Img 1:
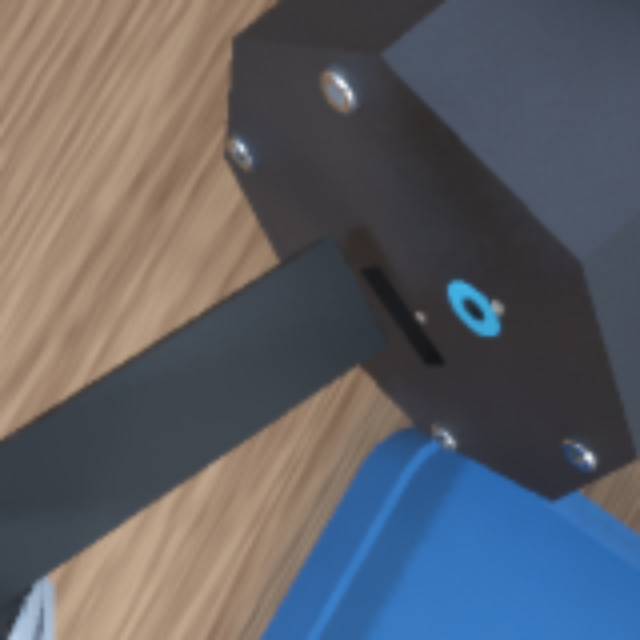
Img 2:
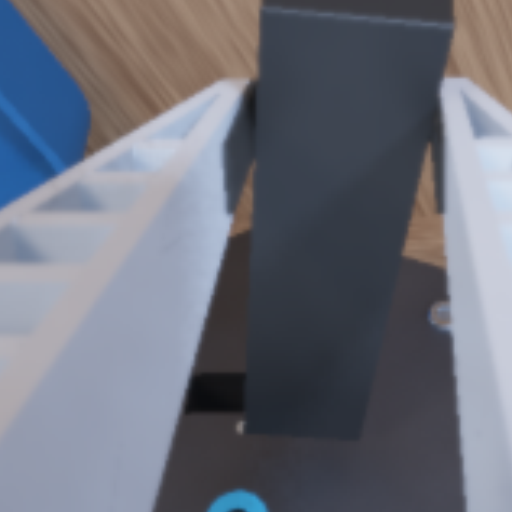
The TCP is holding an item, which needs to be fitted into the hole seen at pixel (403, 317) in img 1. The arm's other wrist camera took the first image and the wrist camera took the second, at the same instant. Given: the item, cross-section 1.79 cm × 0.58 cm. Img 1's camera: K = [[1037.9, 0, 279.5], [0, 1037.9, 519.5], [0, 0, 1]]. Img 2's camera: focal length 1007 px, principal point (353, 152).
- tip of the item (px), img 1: (353, 291)
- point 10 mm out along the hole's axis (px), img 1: (358, 356)
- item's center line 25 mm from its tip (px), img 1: (216, 381)
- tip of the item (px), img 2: (302, 420)
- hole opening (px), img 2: (244, 391)
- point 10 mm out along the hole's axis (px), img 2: (237, 361)
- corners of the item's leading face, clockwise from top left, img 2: (247, 399), (360, 407), (359, 441), (243, 433)
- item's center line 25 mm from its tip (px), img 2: (313, 337)
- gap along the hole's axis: 0.0082 m
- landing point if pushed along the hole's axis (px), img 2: (306, 444)
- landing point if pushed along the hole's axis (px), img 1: (393, 257)

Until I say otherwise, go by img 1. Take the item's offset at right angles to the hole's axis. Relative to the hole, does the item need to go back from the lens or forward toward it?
Back from the lens, 12.0 mm.

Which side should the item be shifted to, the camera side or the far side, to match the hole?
The far side, 12.0 mm.

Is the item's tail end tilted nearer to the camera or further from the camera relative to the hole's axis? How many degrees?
nearer, 2 deg

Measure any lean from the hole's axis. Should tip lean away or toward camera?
toward

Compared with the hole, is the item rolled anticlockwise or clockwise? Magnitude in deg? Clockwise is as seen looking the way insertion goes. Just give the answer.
clockwise, 2 deg

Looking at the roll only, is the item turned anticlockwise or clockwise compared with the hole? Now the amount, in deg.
clockwise, 2 deg

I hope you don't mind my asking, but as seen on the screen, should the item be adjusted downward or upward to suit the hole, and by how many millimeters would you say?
Downward, 8.0 mm

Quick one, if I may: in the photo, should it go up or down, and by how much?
Down, 8.0 mm

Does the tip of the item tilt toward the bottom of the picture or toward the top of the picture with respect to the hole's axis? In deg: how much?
down, 7 deg

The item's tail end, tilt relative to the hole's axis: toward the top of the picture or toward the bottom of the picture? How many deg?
up, 7 deg

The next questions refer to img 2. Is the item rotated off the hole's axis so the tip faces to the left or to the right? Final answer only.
left

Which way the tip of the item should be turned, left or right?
It should be turned to the right.
